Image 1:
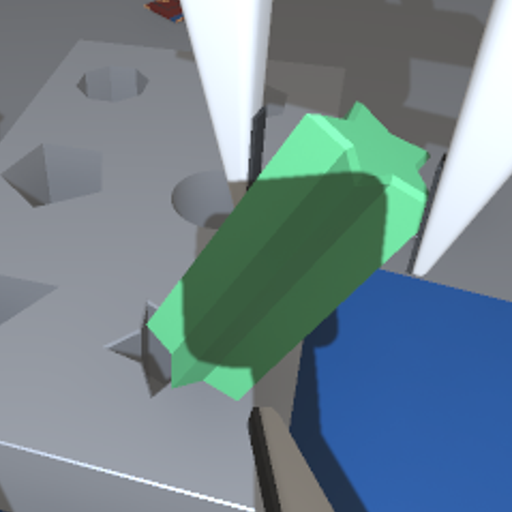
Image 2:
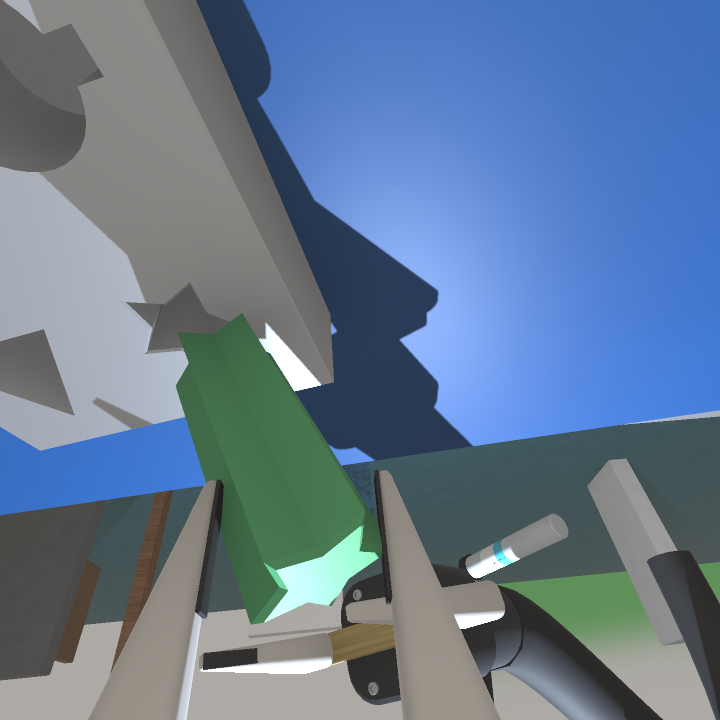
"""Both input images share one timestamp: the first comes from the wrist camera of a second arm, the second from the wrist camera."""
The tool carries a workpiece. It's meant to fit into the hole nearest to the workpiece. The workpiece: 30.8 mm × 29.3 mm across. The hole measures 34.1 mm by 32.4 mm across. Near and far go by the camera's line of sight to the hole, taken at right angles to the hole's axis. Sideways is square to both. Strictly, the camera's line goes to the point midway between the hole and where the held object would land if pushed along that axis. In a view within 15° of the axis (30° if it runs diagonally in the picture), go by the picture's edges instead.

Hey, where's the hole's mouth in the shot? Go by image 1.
[169, 344]
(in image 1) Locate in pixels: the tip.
[197, 353]
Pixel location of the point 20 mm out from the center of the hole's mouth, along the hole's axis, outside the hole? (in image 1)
[169, 297]
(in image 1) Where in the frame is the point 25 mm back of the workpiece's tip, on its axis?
[243, 301]
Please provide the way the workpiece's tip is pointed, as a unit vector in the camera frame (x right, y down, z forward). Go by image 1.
[-0.38, 0.63, 0.67]
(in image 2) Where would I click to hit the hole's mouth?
[184, 328]
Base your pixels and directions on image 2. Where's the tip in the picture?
[220, 354]
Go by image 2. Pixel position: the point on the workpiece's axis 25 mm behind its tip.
[243, 403]
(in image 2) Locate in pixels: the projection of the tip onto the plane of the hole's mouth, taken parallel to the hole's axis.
[223, 336]
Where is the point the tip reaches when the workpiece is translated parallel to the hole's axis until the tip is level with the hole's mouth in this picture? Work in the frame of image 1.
[196, 372]
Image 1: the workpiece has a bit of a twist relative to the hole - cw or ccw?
cw
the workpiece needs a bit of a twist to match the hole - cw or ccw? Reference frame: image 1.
ccw
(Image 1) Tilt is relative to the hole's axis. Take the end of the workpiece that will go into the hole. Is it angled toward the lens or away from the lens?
Away from the lens
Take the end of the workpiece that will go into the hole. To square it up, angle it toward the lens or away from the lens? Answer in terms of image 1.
Toward the lens
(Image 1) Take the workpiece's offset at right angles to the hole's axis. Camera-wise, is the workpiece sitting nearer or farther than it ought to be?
nearer
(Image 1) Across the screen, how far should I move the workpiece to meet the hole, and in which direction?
7.9 mm to the left
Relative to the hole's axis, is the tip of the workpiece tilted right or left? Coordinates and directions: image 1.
Left
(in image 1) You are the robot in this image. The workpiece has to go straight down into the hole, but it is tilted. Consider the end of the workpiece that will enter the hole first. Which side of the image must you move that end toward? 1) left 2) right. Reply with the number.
2
